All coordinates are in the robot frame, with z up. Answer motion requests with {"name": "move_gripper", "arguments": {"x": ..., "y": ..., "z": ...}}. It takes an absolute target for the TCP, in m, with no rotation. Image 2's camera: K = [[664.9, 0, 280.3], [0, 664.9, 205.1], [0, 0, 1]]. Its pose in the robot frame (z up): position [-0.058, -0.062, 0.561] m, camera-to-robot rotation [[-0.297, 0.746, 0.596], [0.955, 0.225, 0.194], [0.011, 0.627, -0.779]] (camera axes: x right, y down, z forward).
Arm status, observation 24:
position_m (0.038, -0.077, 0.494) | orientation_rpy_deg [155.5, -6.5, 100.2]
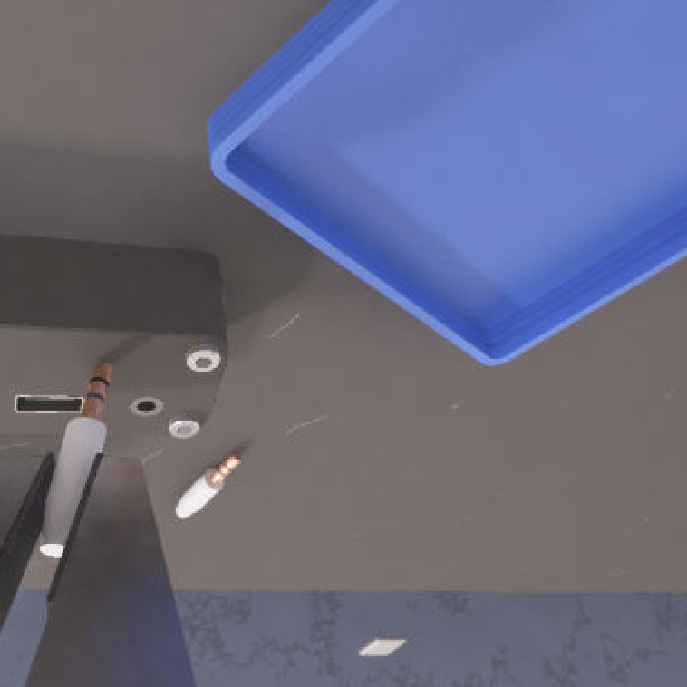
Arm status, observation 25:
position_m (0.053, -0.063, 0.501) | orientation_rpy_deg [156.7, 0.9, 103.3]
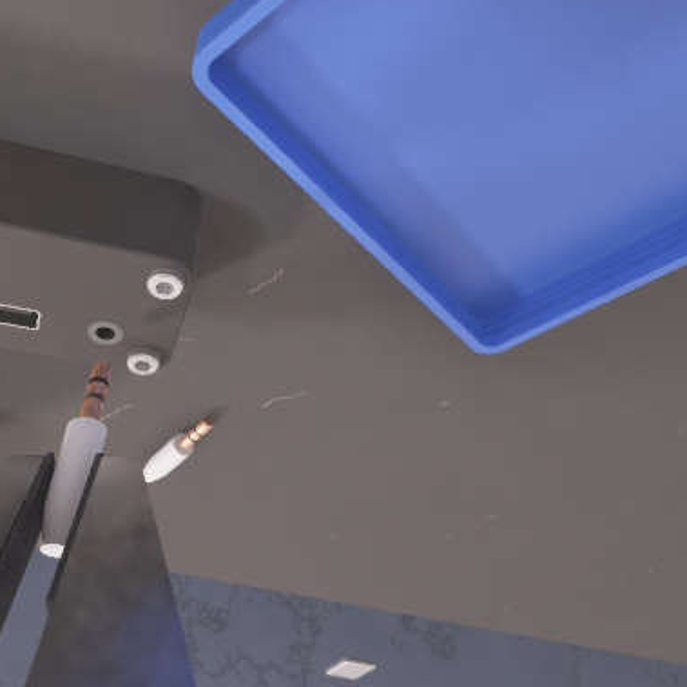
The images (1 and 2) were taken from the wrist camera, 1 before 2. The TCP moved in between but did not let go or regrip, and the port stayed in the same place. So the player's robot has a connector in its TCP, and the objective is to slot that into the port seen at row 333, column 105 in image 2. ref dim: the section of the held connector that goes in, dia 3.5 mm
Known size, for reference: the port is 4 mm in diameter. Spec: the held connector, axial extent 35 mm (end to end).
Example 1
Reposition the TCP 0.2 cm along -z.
{"name": "move_gripper", "arguments": {"x": 0.053, "y": -0.063, "z": 0.499}}
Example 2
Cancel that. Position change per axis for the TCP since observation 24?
(0.015, 0.014, 0.007)
